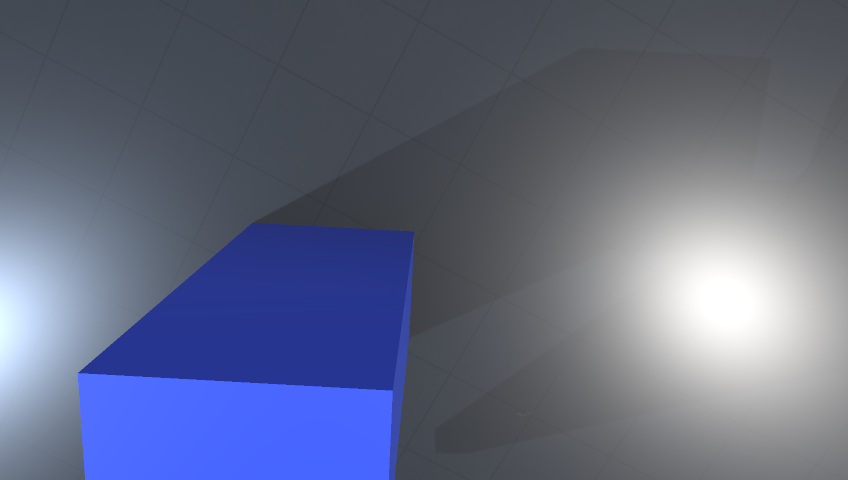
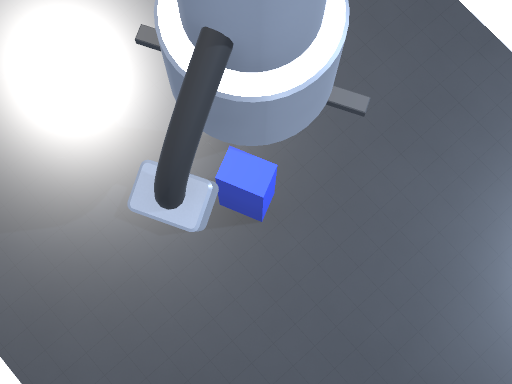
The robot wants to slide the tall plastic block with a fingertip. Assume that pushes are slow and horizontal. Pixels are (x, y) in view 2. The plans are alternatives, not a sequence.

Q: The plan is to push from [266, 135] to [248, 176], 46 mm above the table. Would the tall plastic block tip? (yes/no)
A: yes

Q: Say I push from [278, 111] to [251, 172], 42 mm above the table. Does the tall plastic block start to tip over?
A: Yes
